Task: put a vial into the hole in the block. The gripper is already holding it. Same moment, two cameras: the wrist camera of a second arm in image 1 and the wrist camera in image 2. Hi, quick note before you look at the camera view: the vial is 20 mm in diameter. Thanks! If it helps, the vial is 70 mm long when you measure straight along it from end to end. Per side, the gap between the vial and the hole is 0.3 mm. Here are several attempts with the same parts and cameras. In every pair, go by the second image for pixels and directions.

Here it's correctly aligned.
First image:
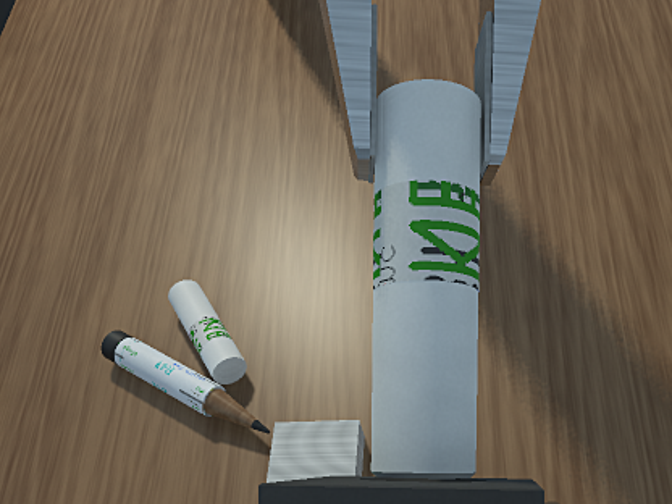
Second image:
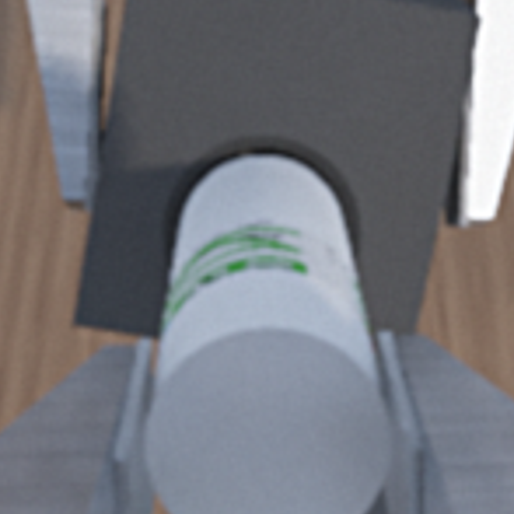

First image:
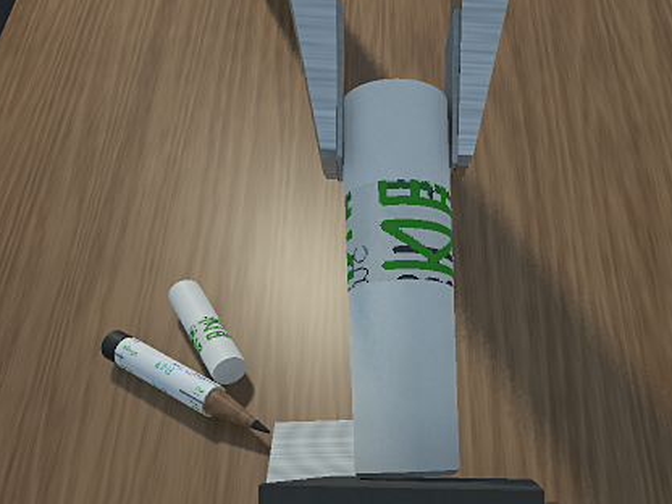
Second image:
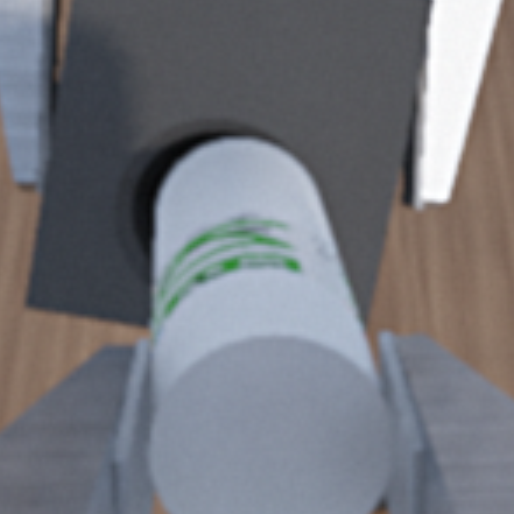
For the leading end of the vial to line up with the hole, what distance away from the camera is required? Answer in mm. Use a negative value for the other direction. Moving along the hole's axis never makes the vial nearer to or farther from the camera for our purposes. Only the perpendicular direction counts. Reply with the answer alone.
0.3
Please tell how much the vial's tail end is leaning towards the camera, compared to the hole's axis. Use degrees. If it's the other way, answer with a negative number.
0
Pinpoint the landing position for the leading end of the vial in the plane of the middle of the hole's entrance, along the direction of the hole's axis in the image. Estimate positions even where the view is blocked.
(238, 215)

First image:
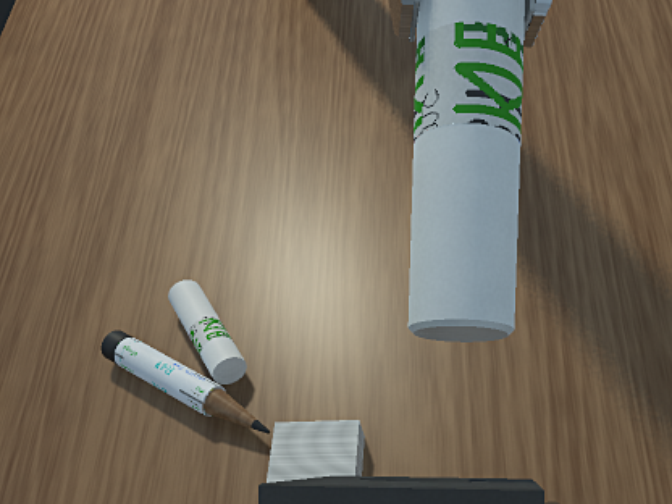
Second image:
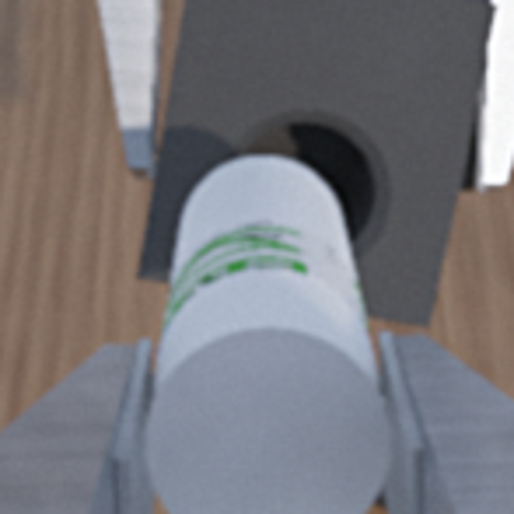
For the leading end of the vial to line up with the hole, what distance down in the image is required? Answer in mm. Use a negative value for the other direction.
1.5
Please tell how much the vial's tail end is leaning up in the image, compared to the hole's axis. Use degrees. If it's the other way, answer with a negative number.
0
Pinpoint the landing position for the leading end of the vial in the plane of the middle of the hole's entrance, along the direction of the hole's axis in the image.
(257, 186)

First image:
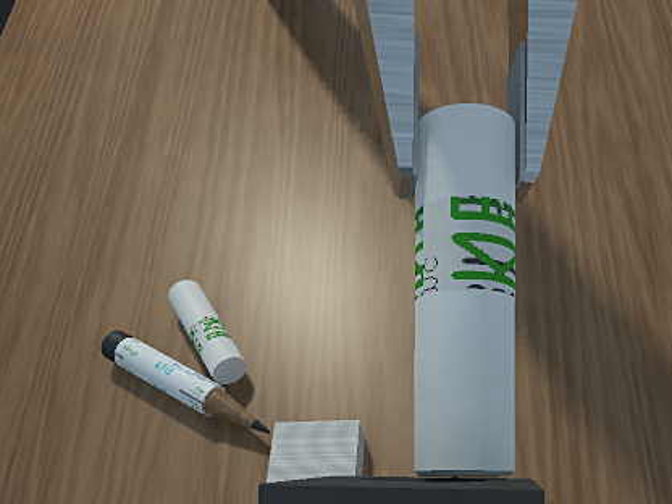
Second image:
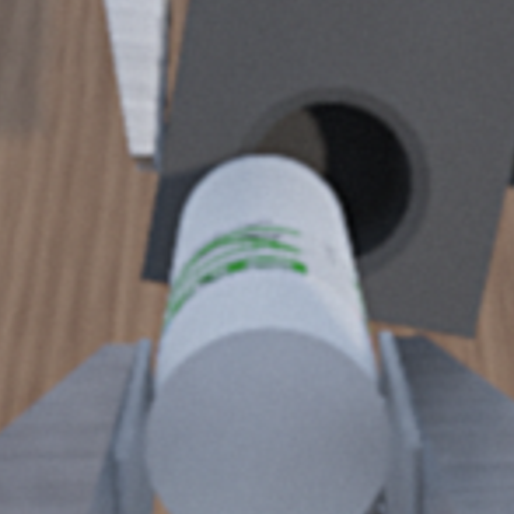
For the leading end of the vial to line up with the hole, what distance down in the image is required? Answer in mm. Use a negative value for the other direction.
-5.9
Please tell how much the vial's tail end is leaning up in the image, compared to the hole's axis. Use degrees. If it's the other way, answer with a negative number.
-2
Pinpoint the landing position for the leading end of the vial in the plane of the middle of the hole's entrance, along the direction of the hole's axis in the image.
(262, 233)

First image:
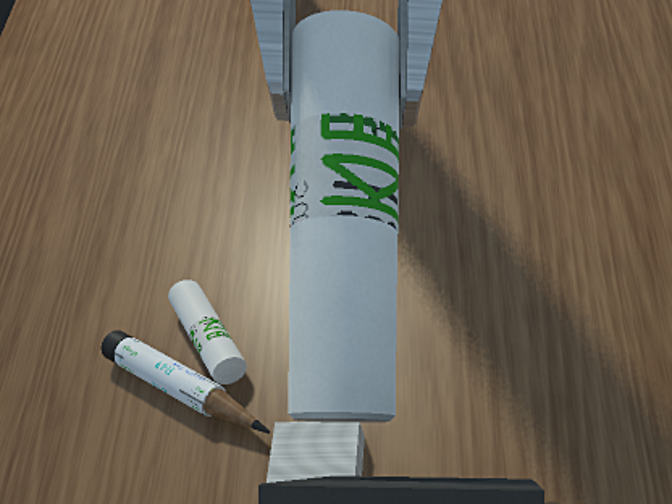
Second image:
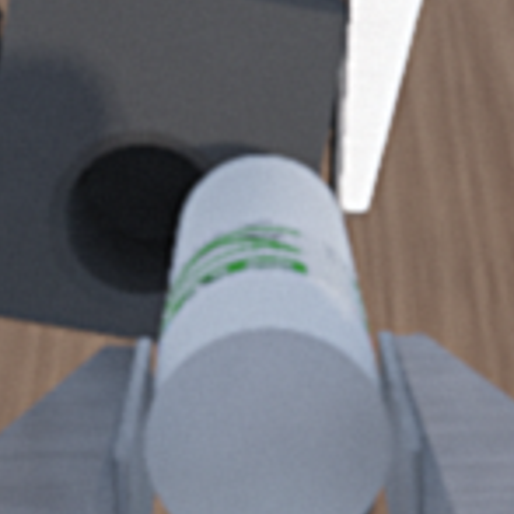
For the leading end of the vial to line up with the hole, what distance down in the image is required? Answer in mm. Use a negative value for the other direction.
1.2
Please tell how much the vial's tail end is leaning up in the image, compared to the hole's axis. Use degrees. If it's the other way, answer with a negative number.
0
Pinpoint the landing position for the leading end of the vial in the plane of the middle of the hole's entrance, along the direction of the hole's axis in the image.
(261, 213)

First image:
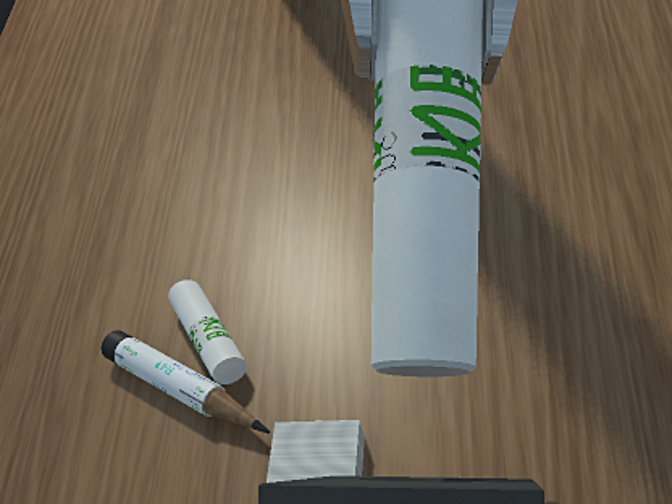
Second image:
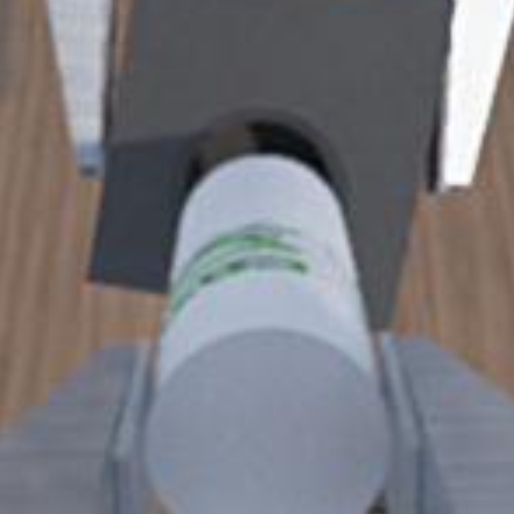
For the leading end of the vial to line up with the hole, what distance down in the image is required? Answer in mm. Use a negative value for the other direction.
-0.1
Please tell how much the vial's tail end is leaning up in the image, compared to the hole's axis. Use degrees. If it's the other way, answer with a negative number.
0
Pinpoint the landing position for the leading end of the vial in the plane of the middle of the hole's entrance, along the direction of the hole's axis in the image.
(260, 197)
